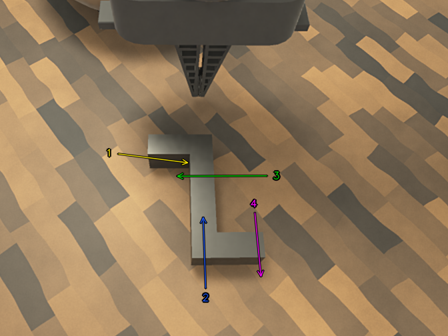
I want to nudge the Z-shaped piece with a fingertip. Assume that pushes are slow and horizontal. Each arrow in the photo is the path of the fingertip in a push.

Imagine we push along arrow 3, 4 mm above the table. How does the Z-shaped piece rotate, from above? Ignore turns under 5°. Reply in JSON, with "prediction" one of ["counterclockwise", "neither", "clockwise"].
{"prediction": "counterclockwise"}
